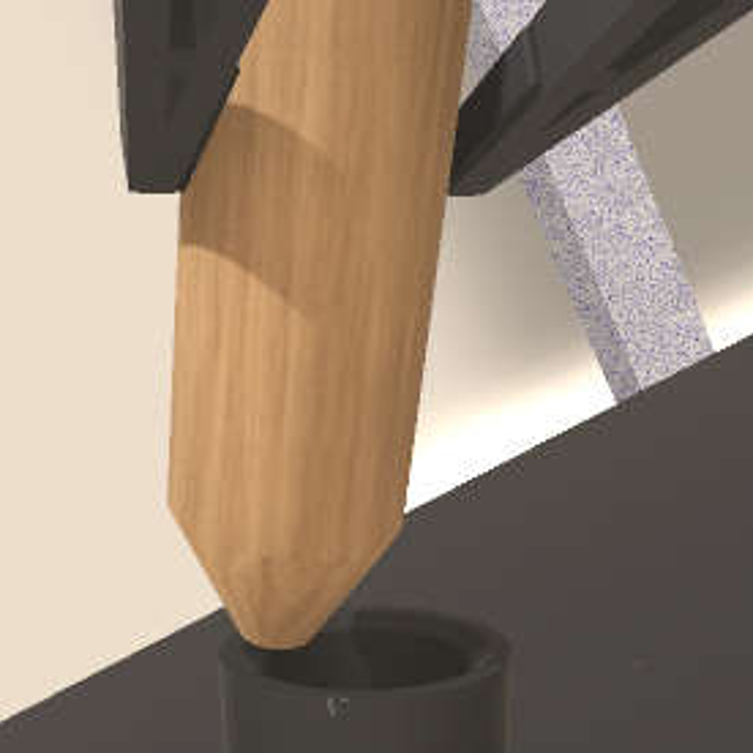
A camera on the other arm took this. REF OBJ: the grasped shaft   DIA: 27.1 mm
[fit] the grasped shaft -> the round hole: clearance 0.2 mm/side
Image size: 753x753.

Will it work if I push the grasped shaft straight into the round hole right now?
Not yet. Tilt the grasped shaft's back end 6° left and 10° to the far side, pivoting on its tip. Shift the grasped shaft 11.0 mm right and 3.6 mm to the far side. Then slide it straight in.
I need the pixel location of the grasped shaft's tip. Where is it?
(276, 631)
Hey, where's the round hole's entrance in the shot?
(366, 647)
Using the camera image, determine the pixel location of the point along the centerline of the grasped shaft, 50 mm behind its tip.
(313, 203)
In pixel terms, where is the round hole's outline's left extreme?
(255, 649)
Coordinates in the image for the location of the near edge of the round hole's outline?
(370, 684)
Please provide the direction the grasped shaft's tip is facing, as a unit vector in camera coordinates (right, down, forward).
[-0.13, 0.87, 0.47]
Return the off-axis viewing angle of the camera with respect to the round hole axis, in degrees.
72°
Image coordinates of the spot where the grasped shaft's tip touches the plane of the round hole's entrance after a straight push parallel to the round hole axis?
(276, 658)
